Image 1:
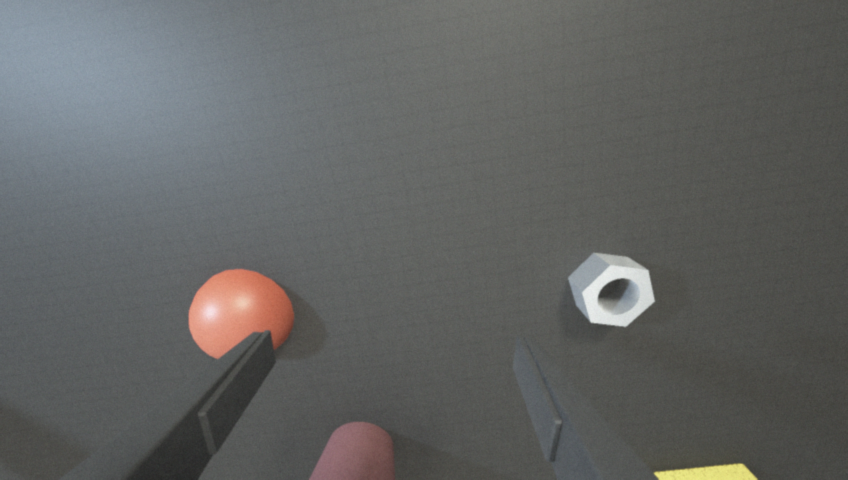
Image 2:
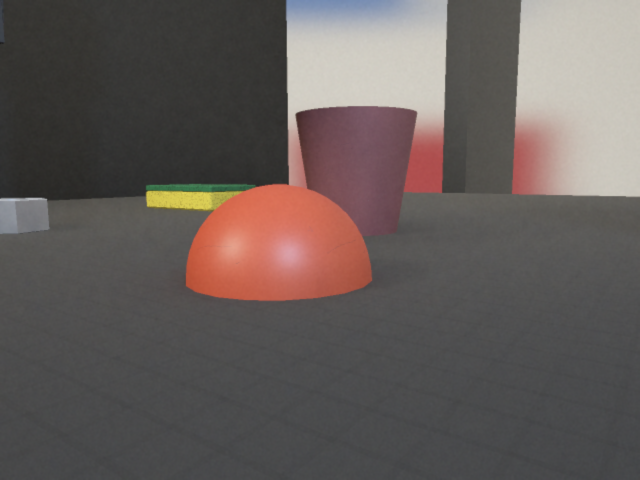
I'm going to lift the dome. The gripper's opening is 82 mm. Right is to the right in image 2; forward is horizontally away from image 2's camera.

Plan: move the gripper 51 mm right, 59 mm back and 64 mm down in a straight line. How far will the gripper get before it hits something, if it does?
All the way
